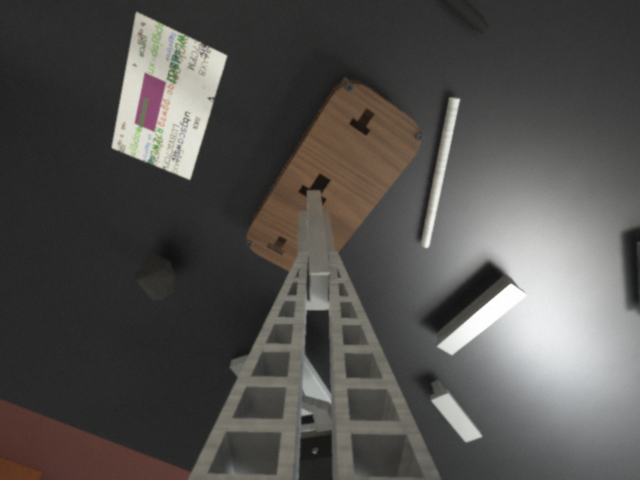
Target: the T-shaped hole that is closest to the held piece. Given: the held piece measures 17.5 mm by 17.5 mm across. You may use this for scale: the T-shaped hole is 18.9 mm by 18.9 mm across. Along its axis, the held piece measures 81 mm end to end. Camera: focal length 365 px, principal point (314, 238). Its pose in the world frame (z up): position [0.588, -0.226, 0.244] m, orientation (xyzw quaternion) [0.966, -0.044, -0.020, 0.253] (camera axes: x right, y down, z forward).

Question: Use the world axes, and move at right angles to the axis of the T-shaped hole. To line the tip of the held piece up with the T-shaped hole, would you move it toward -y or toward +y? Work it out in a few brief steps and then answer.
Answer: Move to the right ≈ 2.1 mm, along [0.99, -0.13, 0.00]
Move away from the viewer ≈ 3.2 mm, along [-0.13, -0.99, 0.00]
y: 2.1 × -0.13 + 3.2 × -0.99 = -3.4 mm
=> -y
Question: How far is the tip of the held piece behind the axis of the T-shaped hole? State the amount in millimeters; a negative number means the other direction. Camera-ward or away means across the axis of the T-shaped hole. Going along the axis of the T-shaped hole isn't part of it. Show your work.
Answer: Tip at (313, 204), T-shaped hole at (317, 188)
Gap along the axis ≈ 33.3 mm
Pushed straight in, it lands at (314, 183)
Its miss has a component of 4.7 px toward the viewer
Scale that way ≈ 1.45 px/mm
Offset = 4.7 / 1.45 = 3.2 mm
=> -3.2
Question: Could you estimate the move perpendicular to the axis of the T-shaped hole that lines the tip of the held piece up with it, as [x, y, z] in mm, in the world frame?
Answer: [1.7, -3.5, 0.0]
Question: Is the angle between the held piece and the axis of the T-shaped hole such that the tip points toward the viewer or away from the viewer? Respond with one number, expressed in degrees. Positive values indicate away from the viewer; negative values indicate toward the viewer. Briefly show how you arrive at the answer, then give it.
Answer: If it were straight, the held piece would be seen about 24° from end-on
It's seen about 24° from end-on
Its back end leans 24 - 24 = 0°
=> 0
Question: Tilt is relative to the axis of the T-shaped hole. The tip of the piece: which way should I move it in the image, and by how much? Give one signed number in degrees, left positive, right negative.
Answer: -3°
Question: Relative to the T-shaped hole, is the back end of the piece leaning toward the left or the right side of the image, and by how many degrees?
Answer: Toward the right side, 3 degrees
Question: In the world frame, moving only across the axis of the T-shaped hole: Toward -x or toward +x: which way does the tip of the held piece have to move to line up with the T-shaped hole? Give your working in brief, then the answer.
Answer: Move to the right ≈ 2.1 mm, along [0.99, -0.13, 0.00]
Move away from the viewer ≈ 3.2 mm, along [-0.13, -0.99, 0.00]
x: 2.1 × 0.99 + 3.2 × -0.13 = 1.7 mm
=> +x
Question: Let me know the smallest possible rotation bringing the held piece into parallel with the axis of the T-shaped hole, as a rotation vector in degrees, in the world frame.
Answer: [0, -3, 0]
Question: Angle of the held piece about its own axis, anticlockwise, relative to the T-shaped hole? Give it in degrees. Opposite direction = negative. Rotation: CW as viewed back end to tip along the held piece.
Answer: 32
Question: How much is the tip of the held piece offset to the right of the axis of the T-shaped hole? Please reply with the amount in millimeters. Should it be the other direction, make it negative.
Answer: -2.1
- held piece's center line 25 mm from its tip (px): (314, 224)
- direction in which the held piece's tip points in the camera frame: [-0.03, -0.49, 0.87]
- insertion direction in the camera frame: [0.02, -0.49, 0.87]
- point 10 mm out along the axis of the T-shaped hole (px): (317, 194)
